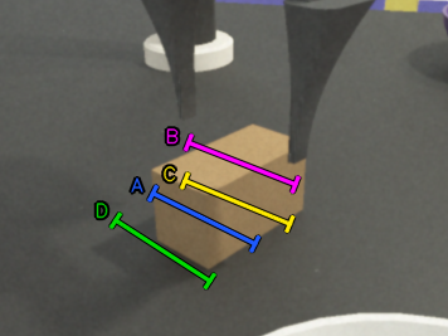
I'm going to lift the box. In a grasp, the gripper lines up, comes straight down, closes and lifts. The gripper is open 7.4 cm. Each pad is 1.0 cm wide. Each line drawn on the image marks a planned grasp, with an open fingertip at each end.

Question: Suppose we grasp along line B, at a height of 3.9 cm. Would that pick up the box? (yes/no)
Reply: yes
